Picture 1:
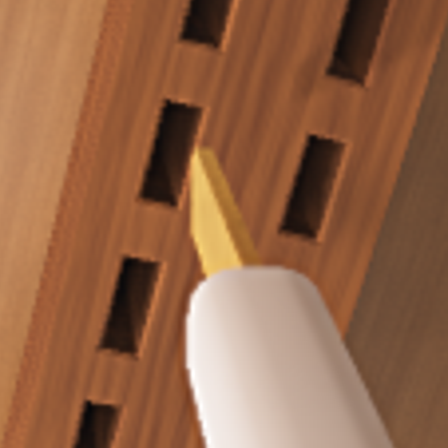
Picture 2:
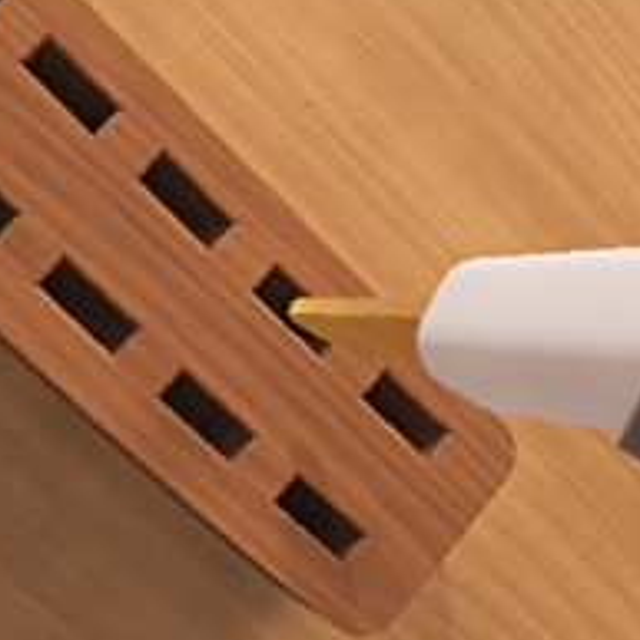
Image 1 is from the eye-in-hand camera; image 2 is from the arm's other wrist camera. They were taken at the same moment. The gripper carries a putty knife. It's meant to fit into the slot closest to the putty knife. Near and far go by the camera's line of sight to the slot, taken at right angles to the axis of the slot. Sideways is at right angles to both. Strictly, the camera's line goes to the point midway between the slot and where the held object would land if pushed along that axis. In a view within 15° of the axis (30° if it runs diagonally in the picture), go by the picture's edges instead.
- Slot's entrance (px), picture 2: (299, 312)
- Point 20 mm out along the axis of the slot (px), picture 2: (344, 313)
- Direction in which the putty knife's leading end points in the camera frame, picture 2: [-0.43, -0.01, 0.90]

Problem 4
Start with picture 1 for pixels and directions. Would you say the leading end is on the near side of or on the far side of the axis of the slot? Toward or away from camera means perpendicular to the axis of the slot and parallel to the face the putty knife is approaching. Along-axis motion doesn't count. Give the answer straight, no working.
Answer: Far side
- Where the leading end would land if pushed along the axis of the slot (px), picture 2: (289, 325)
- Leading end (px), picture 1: (196, 175)
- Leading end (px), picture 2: (309, 326)
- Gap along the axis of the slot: 9.3 mm
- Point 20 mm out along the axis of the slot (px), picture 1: (185, 194)
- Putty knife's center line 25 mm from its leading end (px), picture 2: (370, 329)

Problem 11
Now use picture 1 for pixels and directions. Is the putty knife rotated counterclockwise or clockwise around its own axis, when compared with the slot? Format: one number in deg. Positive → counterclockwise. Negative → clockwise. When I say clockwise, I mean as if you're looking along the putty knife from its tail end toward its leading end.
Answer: +13

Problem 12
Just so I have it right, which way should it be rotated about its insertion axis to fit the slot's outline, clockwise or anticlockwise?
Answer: Clockwise
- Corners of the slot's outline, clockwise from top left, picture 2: (276, 265), (345, 332), (322, 360), (252, 292)
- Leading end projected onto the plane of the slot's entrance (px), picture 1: (189, 157)

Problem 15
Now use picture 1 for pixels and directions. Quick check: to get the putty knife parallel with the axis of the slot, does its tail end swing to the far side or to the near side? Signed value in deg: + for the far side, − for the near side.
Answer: 0
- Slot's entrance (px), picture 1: (172, 154)

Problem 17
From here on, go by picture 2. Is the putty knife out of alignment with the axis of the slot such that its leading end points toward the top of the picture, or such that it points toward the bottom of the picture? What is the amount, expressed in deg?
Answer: 0°

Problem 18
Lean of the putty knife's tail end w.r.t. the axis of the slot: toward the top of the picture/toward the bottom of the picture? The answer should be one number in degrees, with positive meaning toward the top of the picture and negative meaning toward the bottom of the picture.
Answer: 0
